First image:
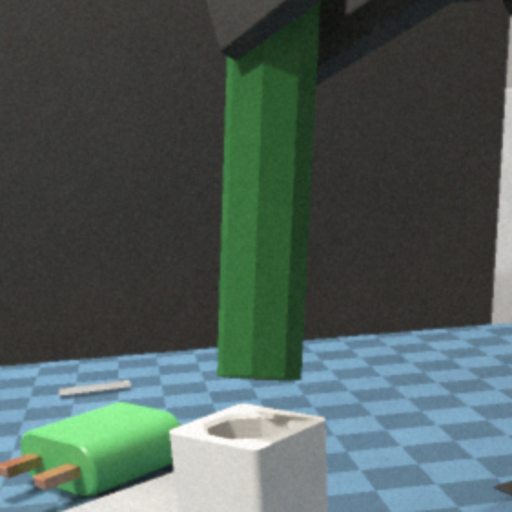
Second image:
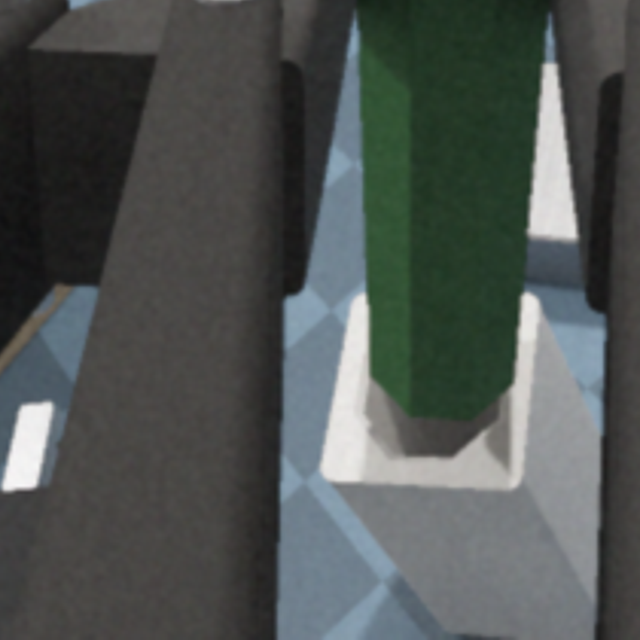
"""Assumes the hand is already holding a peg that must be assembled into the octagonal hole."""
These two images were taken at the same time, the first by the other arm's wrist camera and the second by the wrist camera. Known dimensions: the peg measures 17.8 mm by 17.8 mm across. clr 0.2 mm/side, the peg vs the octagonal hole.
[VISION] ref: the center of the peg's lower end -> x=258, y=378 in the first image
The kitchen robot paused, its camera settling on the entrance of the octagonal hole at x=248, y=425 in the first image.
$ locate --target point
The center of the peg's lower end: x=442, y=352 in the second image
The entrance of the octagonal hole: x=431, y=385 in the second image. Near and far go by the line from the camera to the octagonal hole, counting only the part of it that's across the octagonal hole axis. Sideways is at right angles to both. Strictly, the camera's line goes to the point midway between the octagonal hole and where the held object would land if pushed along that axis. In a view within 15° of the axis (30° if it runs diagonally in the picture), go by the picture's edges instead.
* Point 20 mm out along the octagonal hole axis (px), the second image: x=384, y=308

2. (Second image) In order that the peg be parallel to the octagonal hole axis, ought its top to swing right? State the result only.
No
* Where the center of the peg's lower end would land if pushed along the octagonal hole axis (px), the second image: x=463, y=388
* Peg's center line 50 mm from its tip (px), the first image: x=268, y=135
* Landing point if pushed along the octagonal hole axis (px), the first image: x=261, y=420

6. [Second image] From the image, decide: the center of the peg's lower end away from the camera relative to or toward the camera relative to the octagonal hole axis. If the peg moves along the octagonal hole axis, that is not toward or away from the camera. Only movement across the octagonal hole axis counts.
Toward

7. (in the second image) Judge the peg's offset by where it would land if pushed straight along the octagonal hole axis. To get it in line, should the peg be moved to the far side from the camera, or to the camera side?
To the far side from the camera, 2.9 mm.

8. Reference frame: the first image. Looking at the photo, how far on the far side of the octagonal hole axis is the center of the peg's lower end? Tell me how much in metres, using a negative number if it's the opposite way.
0.0030

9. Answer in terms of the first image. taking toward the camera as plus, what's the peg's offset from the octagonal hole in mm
-3.0 mm
